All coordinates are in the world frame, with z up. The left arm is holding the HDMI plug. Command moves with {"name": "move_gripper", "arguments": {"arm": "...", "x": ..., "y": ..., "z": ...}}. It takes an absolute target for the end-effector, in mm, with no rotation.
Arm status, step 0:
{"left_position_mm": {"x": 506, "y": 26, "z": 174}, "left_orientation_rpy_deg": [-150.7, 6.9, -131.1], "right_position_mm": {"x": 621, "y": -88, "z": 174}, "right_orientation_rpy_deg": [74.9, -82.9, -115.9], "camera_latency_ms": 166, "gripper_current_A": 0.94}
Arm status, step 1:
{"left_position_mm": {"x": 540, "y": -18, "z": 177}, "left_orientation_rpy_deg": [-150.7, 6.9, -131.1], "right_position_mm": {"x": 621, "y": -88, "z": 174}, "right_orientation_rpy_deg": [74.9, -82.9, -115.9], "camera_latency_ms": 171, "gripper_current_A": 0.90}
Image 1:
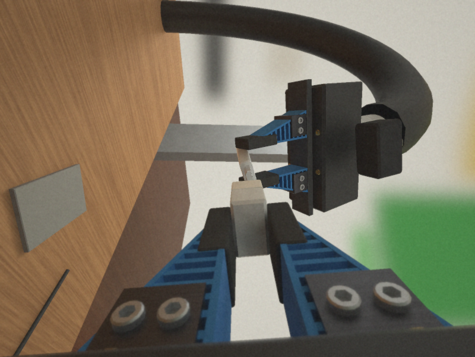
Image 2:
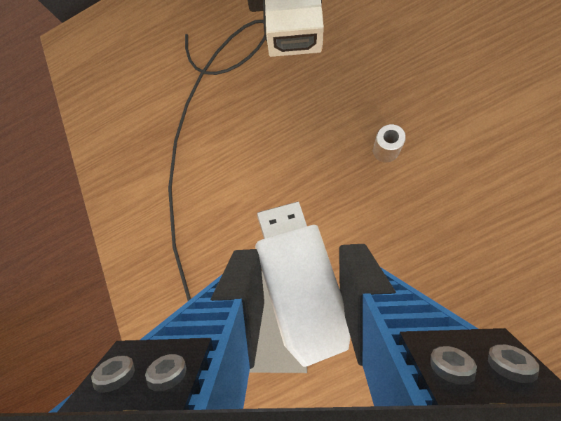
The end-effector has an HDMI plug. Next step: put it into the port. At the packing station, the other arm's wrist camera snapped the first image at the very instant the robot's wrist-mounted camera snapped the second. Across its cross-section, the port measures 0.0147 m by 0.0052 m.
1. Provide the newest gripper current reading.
0.90 A
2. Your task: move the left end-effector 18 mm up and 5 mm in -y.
{"name": "move_gripper", "arguments": {"arm": "left", "x": 540, "y": -23, "z": 195}}
